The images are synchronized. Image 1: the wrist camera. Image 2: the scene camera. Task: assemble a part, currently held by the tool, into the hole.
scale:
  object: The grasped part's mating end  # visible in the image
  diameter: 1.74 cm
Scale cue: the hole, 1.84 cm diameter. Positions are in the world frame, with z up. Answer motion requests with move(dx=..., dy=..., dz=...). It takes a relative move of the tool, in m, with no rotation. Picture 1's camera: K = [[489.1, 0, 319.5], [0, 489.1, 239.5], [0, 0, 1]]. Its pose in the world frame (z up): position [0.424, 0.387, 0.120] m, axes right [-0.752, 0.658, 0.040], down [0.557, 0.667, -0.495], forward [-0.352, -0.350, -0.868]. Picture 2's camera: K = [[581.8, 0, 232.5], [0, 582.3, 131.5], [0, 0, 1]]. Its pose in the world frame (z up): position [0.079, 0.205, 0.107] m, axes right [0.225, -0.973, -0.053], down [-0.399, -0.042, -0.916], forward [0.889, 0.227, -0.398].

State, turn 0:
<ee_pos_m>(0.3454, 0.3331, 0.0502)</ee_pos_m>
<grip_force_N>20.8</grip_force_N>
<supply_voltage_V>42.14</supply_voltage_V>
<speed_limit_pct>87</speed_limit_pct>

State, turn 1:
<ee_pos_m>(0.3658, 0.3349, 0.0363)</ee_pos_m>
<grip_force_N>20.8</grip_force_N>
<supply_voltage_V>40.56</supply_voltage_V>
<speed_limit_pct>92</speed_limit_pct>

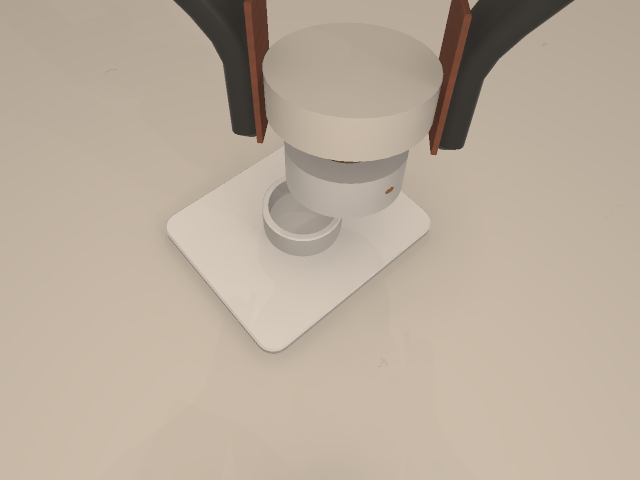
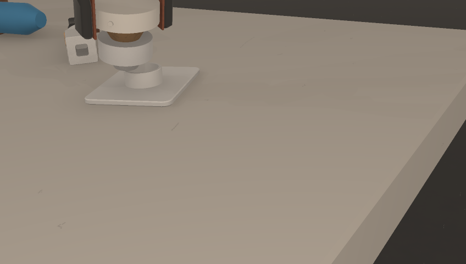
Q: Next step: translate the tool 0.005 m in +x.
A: move(dx=0.0050, dy=0.0000, dz=0.0000)

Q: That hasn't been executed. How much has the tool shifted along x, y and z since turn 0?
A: (0.0204, 0.0018, -0.0139)

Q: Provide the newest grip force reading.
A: 20.8 N
